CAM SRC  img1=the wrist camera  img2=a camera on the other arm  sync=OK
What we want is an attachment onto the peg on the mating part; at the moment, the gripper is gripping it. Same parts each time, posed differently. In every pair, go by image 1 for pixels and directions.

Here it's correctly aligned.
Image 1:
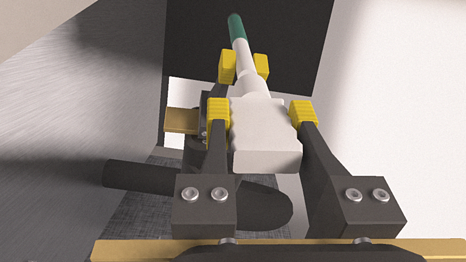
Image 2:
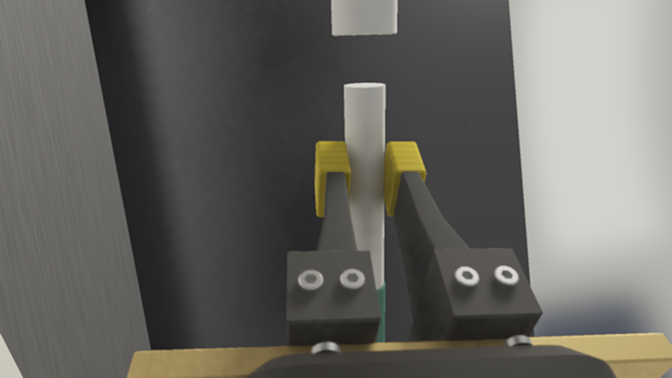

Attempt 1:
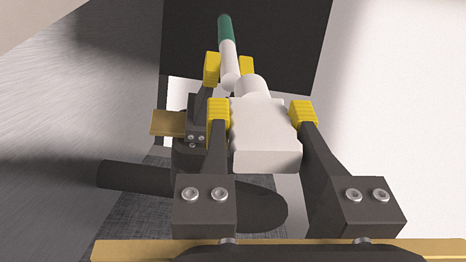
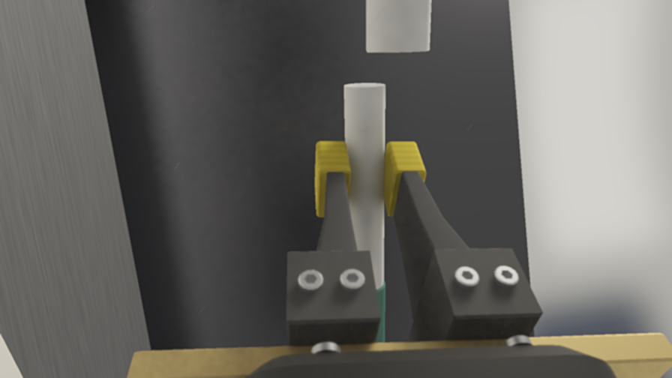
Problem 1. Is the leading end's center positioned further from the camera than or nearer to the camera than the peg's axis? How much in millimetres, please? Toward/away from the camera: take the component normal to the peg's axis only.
1.8 mm further
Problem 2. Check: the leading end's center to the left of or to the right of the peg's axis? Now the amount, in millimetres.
10.3 mm right
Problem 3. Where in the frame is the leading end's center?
(250,88)
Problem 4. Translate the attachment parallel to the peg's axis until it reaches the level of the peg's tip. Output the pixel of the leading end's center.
(248,82)
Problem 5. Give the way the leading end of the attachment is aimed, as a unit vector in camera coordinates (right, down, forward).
[-0.05, -0.53, 0.85]
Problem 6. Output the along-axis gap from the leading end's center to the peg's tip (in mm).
9.4
